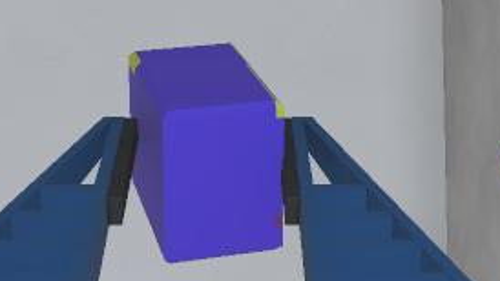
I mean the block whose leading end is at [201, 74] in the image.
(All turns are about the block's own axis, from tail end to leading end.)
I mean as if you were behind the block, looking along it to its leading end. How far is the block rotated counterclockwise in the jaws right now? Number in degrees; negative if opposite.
-15
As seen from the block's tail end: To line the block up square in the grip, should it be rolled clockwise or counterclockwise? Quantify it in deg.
15° counterclockwise
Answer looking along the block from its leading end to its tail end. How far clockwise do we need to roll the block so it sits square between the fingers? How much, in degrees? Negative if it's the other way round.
15
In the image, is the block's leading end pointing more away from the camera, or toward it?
toward
